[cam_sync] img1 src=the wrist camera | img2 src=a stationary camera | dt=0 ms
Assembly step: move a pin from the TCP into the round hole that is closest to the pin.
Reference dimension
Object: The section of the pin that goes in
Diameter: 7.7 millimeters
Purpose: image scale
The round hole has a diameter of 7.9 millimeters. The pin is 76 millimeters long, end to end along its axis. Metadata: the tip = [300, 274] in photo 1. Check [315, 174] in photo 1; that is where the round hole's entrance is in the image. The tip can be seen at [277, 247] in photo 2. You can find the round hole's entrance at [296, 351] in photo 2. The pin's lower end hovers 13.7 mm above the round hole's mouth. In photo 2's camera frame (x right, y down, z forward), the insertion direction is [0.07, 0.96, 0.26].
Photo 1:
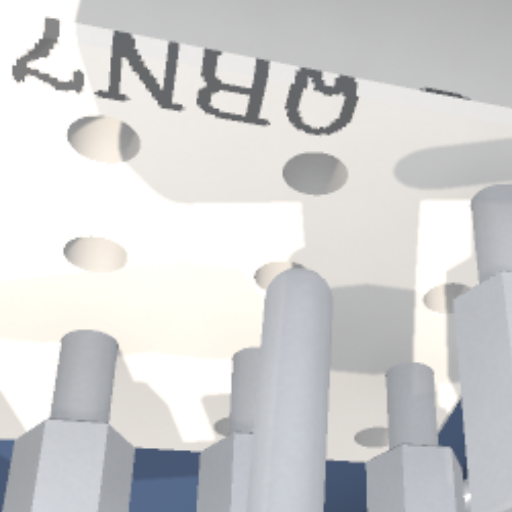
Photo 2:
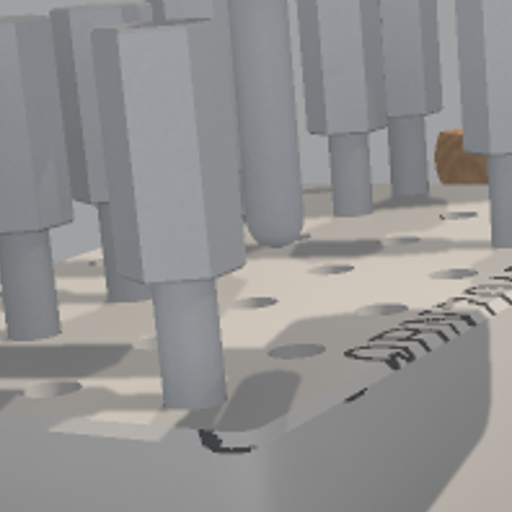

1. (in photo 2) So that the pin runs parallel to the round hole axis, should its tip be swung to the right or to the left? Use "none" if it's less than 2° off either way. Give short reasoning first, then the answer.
Tip at [277, 247]
30 mm back along its center line: [258, 14]
If it were straight, that would be at [257, 15]
The difference has a component of 1.4 px to the right
At about 7.86 px/mm, that's 1.4 / 7.86 = 0.2 mm
Its tail end leans asin(0.2 / 30) = 0° that way
=> none
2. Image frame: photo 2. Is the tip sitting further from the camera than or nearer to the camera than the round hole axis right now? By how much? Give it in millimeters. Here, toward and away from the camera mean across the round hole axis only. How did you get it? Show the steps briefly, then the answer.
Photo 2: tip at [277, 247], round hole at [296, 351]
Photo 1: tip at [300, 274], round hole at [315, 174]
Let g be the gap along the axis, d the offset away from photo 2's camera, and s the offset to the right in photo 2
s ≈ -1.3 mm
In photo 2 it looks 13.9 mm out along the axis: 0.97 g + 0.24 d = 13.9
In photo 1 it looks -1.7 mm across the axis (right is positive): -0.94 d - 0.35 s = -1.7
Solving: g = 13.8 mm, d = 2.3 mm
=> further, 2.3 mm
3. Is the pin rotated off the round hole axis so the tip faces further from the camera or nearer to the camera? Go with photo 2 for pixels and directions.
nearer
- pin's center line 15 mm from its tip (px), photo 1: [293, 386]
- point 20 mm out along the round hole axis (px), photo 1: [315, 309]
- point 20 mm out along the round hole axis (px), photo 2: [283, 201]
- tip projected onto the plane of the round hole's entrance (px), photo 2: [286, 348]
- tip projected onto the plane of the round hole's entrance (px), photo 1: [301, 184]
